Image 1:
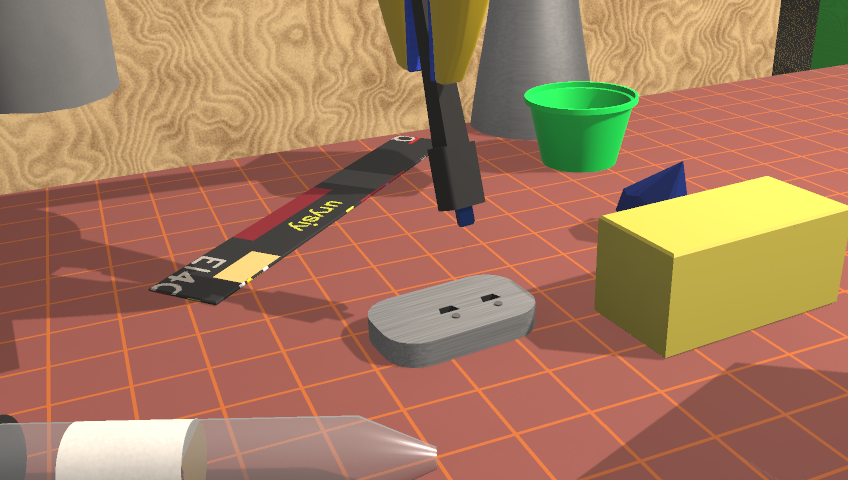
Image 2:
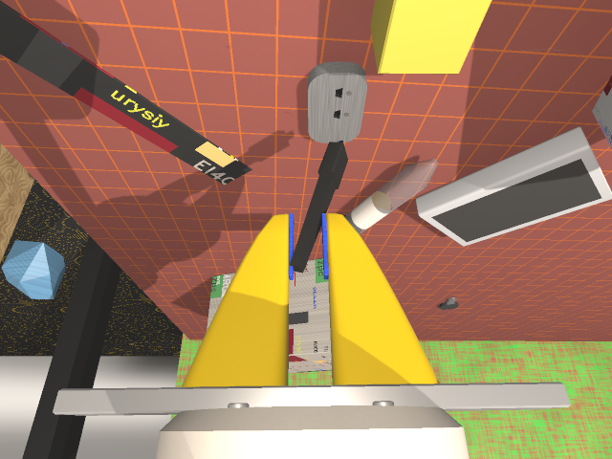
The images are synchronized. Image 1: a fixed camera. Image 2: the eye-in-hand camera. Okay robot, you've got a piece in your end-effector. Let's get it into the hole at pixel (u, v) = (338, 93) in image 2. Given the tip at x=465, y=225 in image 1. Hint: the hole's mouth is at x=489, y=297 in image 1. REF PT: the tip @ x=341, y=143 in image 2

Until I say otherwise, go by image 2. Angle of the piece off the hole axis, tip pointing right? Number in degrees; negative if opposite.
18
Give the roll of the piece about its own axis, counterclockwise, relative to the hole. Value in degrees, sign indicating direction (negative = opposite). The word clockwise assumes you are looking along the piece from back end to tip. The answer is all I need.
16
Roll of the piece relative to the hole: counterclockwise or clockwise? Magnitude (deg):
Counterclockwise, 16 degrees
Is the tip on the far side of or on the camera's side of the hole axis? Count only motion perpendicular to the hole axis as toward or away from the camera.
Far side
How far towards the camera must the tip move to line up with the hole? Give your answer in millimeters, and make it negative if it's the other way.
6.4
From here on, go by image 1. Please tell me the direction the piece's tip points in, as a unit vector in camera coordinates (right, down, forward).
[0.18, 0.98, 0.12]
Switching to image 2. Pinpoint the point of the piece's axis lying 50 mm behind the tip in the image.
x=301, y=253
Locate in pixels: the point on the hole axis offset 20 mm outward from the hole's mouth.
x=341, y=130
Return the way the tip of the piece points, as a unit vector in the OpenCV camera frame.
[0.31, -0.84, 0.45]
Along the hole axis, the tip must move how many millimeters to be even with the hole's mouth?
20.5 mm
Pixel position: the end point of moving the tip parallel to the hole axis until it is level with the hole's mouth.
x=338, y=105
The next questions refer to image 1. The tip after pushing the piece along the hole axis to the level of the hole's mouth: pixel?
x=467, y=304
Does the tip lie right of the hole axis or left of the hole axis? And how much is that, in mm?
Left, 5.3 mm
